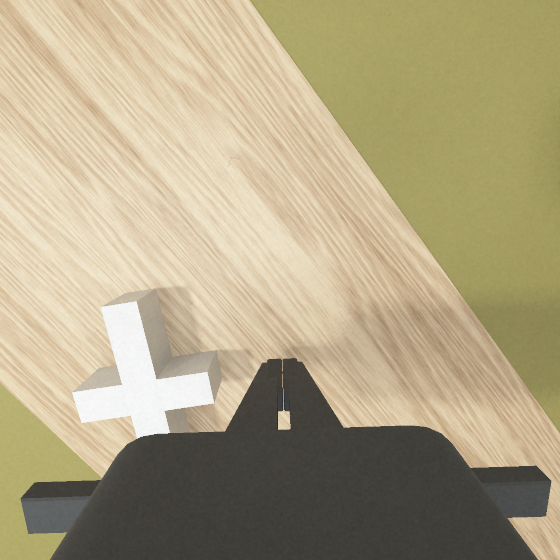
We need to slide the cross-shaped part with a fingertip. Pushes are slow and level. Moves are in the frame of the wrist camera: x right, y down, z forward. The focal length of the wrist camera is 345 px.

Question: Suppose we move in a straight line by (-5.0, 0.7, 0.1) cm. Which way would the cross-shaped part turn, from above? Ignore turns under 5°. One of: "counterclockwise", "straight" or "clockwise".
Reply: straight

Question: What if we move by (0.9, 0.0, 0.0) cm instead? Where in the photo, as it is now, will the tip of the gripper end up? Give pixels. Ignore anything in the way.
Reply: (300, 366)
